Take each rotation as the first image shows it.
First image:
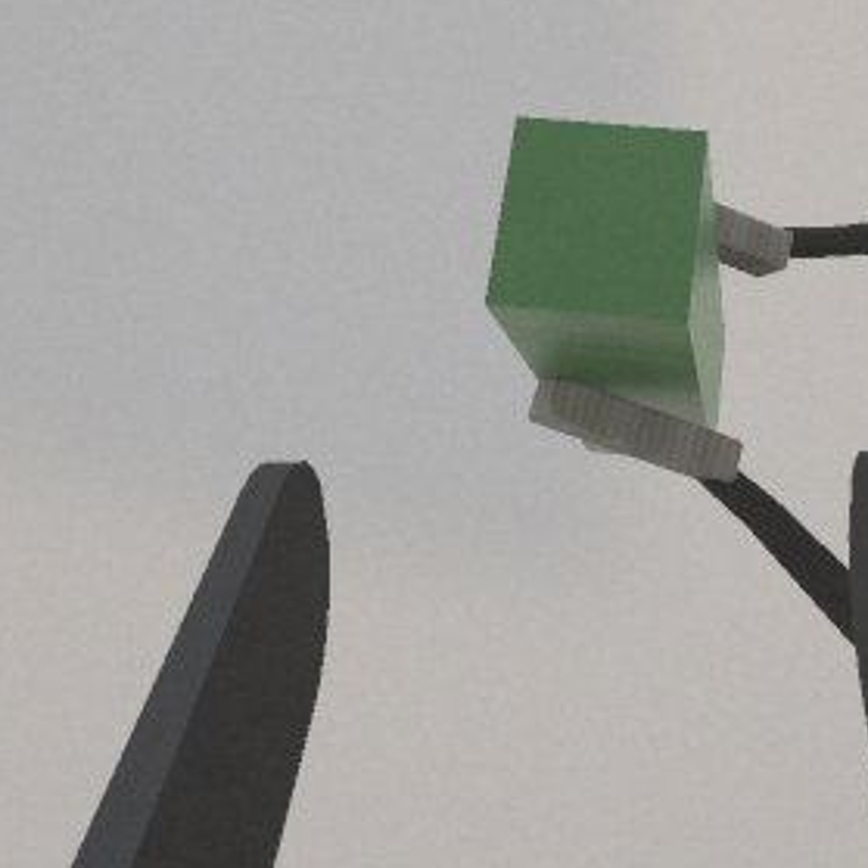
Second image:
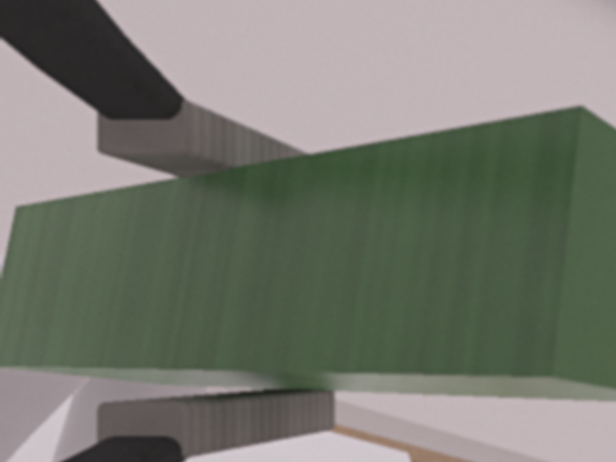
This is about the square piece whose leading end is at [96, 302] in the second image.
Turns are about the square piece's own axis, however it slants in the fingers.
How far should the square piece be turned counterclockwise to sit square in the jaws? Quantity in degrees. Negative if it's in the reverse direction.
-9
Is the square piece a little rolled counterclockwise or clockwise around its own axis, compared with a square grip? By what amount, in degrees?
9° counterclockwise
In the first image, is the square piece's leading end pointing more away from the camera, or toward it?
Toward
